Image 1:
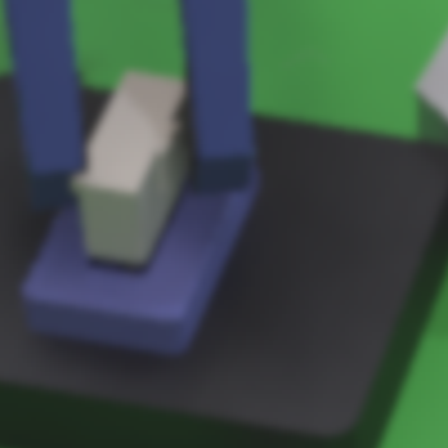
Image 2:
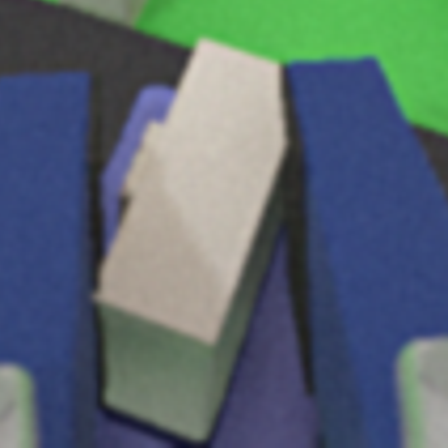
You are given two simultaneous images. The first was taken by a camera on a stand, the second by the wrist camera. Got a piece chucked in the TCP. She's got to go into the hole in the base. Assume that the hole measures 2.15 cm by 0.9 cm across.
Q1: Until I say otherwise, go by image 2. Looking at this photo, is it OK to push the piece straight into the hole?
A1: Yes. It's lined up and straight, so guide it straight in.
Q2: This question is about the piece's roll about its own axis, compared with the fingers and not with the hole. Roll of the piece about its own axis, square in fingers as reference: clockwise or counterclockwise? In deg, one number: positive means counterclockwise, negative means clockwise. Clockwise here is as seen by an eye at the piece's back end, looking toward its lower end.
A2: -23.2
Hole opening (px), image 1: [140, 217]
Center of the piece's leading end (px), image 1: [139, 207]
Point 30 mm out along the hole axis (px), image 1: [122, 59]
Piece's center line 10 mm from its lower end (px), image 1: [133, 155]
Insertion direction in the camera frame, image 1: [-0.02, 0.76, 0.65]
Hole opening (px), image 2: [199, 304]
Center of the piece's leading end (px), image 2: [199, 293]
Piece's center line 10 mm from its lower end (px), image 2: [204, 217]
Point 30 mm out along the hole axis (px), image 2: [215, 58]
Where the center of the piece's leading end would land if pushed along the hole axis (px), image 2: [199, 306]
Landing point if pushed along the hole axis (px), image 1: [141, 217]
